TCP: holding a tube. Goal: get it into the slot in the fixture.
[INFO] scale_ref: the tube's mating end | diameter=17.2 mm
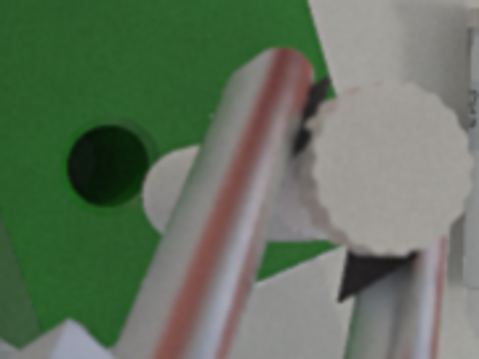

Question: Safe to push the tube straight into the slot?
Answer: No. Tilt the tube's rear end 4° toward the bottom of the picture and 6° to the far side, pivoting on its tip. Move the tube 4 mm toward the top of the picture and 1 mm to the near side. Then push it straight in.
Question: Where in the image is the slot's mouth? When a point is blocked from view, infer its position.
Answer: x=111, y=166
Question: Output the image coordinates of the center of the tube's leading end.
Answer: x=188, y=195
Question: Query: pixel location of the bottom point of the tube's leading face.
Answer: x=183, y=237
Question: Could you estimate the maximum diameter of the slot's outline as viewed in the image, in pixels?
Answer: 85
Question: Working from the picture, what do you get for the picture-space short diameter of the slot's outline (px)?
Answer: 82
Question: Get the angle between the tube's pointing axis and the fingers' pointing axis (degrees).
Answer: 46
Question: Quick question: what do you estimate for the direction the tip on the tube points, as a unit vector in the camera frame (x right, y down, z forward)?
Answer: [-0.49, 0.11, 0.87]
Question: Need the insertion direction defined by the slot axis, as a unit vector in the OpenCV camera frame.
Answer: [-0.57, 0.02, 0.82]
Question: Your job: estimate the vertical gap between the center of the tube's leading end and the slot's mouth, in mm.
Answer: 44
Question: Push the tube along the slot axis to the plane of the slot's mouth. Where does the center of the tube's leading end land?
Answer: x=113, y=184
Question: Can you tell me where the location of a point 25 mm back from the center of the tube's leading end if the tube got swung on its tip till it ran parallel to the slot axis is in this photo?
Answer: x=242, y=203
